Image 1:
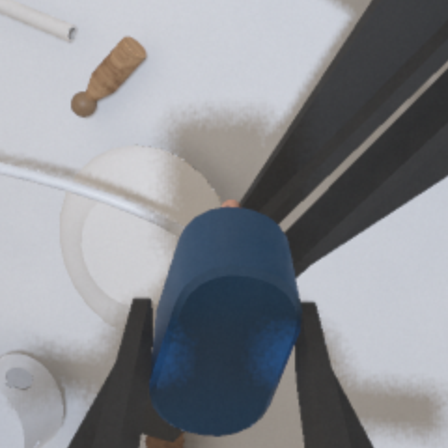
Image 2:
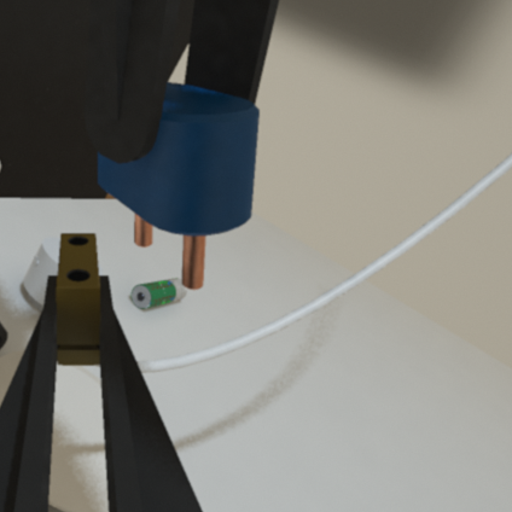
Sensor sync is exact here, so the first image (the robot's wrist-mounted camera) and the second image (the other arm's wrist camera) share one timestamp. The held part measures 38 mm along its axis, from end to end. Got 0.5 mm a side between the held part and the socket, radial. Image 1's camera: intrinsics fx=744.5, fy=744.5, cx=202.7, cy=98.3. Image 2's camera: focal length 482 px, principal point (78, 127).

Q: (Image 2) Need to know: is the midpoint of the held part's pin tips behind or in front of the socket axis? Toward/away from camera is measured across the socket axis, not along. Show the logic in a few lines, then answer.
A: Image 2: tip at (165, 263), socket at (78, 256)
Image 1: tip at (218, 243), socket at (214, 324)
Let g be the gap along the axis, d the offset away from image 2's camera, and s the offset to the right in image 2
s ≈ 21.4 mm
In image 2 it looks -1.3 mm out along the axis: 0.88 g + 0.48 d - 0.04 s = -1.3
In image 1 it looks 0.8 mm across the axis (right is positive): -0.7 d - 0.71 s = 0.8
Solving: g = 12.0 mm, d = -22.8 mm
Final answer: In front
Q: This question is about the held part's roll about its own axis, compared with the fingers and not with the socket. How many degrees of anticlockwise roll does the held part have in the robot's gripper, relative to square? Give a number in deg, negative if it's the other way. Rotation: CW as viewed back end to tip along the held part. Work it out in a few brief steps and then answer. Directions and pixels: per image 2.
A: Across its tip, its midline runs from (157, 265) to (173, 260)
Square in the fingers, that would run from (159, 266) to (172, 259)
So it's rolled about 16° clockwise
Final answer: -16
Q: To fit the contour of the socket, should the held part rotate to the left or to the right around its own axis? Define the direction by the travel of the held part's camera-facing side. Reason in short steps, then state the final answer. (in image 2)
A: Across its tip, its midline runs from (157, 265) to (173, 260)
Matched to the socket, that would run from (156, 263) to (175, 262)
So it's rolled about 24° to the right
Final answer: Left
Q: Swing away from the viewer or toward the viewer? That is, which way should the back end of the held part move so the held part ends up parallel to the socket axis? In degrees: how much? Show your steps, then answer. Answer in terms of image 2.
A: If it were straight, the held part would be seen about 61° from end-on
It's seen about 60° from end-on
Its back end leans 61 - 60 = 1° toward the viewer, so its tip points away from the viewer
Final answer: Away, 1°
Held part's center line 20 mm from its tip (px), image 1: (221, 298)
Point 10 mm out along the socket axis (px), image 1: (214, 351)
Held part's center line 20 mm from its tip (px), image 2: (168, 177)
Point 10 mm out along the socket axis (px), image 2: (78, 223)
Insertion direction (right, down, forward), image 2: [0.00, 0.97, 0.24]
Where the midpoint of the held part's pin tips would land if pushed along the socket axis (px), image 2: (163, 311)
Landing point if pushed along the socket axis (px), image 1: (219, 215)
